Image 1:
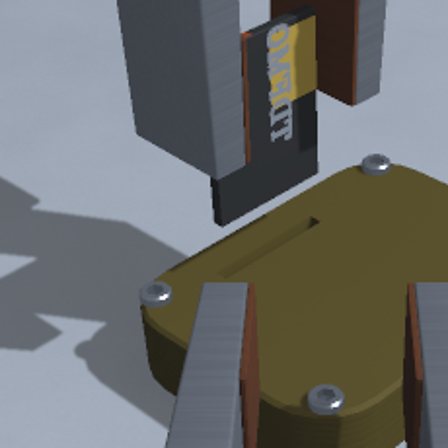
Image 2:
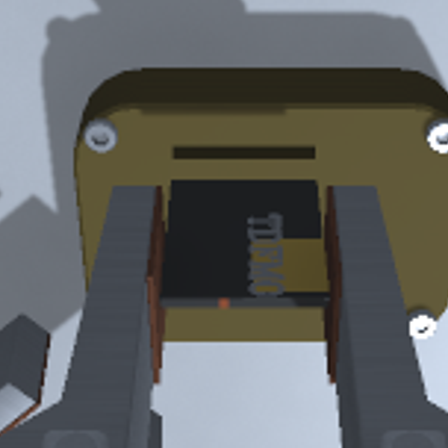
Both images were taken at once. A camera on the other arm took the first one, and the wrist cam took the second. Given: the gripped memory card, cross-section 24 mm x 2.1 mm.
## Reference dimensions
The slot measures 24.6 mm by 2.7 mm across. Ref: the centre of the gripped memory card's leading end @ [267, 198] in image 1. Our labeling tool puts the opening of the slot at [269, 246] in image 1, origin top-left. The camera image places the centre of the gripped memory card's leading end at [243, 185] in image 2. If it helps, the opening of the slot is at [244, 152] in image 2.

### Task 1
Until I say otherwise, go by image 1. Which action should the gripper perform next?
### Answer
It's lined up and straight, so push it straight in.
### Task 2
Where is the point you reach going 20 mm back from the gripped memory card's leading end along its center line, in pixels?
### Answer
[262, 96]
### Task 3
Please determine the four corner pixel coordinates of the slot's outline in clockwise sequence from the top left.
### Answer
[215, 273], [310, 216], [321, 221], [226, 279]
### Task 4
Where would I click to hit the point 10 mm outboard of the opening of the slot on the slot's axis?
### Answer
[267, 200]
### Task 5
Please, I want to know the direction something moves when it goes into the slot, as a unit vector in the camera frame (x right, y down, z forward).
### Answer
[0.01, 0.76, 0.65]
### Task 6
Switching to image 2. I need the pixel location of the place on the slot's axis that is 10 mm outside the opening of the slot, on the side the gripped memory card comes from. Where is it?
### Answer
[243, 182]
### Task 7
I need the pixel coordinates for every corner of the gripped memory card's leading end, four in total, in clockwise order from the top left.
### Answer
[170, 179], [317, 179], [316, 190], [171, 190]
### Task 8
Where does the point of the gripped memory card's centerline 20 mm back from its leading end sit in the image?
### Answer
[244, 254]
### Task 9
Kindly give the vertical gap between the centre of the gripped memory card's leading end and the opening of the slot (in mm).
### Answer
10.5
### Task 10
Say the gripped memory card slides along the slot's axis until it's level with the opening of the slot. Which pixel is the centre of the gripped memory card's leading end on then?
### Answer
[243, 153]
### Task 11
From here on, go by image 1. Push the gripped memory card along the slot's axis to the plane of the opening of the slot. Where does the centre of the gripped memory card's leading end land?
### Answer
[270, 246]
